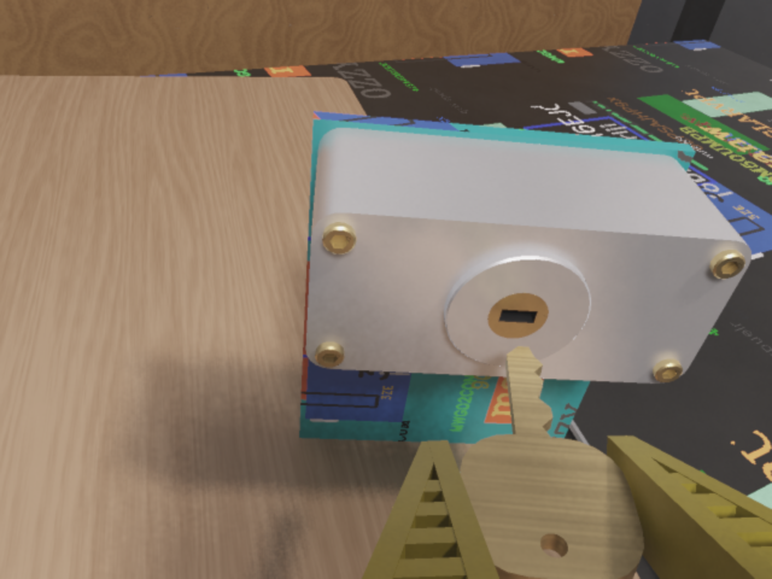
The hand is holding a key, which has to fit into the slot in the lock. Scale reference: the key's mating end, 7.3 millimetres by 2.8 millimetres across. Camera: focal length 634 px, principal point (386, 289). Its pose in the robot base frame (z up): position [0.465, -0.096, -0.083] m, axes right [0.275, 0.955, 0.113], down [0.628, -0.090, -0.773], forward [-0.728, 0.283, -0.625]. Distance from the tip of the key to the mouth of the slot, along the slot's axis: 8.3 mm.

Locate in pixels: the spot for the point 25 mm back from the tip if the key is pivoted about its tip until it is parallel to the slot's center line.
(552, 450)
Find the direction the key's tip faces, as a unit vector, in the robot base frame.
[-0.92, 0.37, -0.10]
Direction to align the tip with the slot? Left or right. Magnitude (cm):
0.13 cm right
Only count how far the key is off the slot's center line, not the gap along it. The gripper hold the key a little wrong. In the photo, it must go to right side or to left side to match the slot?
Right side
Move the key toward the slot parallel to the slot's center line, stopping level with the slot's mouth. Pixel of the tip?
(514, 324)
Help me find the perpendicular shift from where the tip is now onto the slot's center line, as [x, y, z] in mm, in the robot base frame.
[0.0, 0.2, 2.6]
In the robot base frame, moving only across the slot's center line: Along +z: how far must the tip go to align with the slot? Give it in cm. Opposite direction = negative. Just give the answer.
0.26
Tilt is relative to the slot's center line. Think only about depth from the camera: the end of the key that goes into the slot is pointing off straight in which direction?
Away from the camera
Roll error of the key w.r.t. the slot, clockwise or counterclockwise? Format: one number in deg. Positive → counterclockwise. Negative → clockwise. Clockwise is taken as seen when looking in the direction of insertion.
5
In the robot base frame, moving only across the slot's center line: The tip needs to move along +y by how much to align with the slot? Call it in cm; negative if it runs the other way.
0.02
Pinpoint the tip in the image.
(522, 351)
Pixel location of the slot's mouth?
(518, 316)
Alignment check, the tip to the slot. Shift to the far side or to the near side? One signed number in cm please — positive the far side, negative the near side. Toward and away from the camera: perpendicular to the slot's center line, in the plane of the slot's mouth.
-0.22
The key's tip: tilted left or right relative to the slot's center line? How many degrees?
5 degrees right
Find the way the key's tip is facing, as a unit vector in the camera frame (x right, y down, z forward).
[0.09, -0.54, 0.84]
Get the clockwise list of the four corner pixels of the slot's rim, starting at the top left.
(501, 309), (537, 311), (533, 323), (498, 321)
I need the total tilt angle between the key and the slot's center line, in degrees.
10
